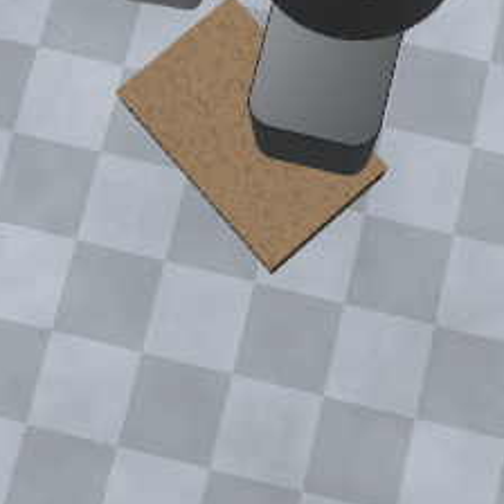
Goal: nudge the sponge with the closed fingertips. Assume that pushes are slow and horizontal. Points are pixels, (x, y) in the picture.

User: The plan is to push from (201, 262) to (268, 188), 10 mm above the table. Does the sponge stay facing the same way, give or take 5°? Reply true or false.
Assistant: false
